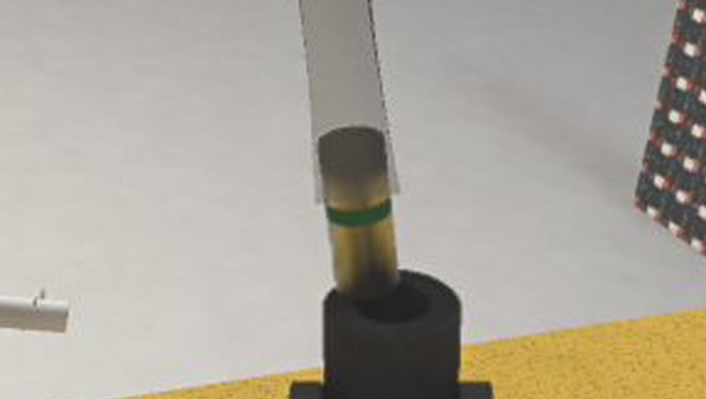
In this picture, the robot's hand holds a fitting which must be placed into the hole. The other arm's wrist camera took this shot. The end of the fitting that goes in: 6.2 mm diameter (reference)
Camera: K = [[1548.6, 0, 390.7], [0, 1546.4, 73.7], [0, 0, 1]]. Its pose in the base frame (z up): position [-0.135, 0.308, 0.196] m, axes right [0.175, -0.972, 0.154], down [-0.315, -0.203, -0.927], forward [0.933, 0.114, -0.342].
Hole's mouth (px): (392, 301)
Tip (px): (367, 283)
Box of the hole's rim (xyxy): [354, 282, 430, 322]
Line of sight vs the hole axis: 59°
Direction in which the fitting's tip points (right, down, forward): [0.09, 0.91, 0.40]

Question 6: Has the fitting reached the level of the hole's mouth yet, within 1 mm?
Yes
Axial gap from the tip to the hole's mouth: 0.4 mm
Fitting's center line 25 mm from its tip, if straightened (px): (367, 36)
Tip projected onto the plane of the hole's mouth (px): (367, 287)

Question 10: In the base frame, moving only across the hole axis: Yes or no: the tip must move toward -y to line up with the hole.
Yes

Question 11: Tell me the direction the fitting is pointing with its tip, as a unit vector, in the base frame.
[0.10, -0.23, -0.97]

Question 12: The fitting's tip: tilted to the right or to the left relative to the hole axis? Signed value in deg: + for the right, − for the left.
+6

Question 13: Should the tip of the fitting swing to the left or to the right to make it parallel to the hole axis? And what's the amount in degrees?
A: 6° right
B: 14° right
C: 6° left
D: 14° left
C

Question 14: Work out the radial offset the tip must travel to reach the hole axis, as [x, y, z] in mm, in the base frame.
[-2.1, -2.7, 0.2]

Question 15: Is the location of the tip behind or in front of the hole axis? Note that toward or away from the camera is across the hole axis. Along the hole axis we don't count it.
Behind

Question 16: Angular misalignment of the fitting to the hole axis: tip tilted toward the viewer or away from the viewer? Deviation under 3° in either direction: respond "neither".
neither
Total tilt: 6°
